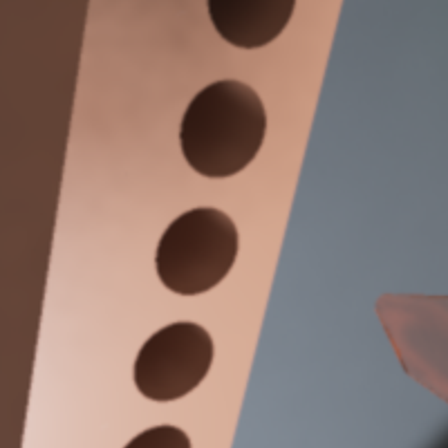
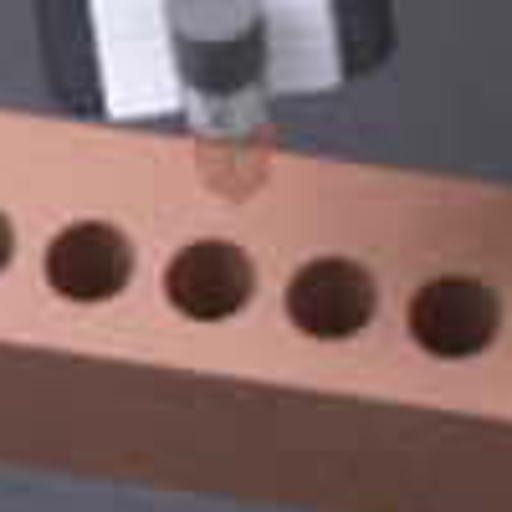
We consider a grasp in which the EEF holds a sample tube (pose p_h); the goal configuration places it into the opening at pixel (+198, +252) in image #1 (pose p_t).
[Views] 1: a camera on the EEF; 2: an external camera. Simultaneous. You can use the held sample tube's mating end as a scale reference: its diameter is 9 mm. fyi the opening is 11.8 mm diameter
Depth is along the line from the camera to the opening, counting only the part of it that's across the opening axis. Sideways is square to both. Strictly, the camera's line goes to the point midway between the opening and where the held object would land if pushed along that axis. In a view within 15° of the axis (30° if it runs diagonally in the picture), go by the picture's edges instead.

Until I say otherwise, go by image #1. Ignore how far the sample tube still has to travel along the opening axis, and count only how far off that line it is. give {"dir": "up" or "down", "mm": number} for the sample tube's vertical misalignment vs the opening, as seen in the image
{"dir": "up", "mm": 7.3}

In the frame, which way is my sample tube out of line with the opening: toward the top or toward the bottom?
top
